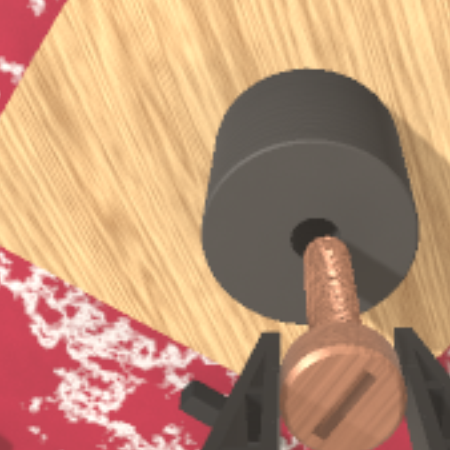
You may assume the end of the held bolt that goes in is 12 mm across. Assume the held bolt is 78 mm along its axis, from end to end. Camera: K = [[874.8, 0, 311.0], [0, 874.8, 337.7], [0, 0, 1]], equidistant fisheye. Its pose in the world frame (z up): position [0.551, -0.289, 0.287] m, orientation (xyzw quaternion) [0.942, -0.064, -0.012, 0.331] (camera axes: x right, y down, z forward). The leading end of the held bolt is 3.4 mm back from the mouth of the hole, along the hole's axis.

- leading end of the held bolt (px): (326, 256)
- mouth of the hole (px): (316, 239)
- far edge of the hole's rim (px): (317, 260)
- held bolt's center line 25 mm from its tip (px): (330, 292)
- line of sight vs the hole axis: 32.2°
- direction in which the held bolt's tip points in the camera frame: [-0.02, -0.42, 0.91]
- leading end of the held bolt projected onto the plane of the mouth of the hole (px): (326, 249)
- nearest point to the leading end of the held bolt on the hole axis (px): (316, 246)
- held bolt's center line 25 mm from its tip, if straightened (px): (330, 315)
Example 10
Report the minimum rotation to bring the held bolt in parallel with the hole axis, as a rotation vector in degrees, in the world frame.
[14, -2, 0]
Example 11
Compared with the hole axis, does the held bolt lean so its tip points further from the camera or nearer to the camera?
further
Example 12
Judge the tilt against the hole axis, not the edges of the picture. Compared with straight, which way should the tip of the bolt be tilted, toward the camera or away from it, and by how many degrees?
Toward the camera, 13.7°
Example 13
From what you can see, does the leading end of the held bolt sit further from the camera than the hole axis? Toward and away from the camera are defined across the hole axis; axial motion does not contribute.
yes
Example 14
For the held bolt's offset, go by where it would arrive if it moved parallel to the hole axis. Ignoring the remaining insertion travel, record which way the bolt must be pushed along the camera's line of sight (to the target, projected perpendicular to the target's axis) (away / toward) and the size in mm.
Toward, 3 mm
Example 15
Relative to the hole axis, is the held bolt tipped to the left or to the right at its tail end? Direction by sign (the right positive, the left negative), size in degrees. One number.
0.9
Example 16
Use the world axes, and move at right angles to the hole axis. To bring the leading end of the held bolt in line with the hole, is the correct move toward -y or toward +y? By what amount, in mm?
3 mm +y
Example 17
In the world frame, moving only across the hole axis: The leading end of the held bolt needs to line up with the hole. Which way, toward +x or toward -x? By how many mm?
2 mm -x
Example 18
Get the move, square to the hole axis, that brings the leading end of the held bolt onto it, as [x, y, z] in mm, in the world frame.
[-2.2, 3.5, 0.0]
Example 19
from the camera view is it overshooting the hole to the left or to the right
to the right
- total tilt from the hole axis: 13.8°
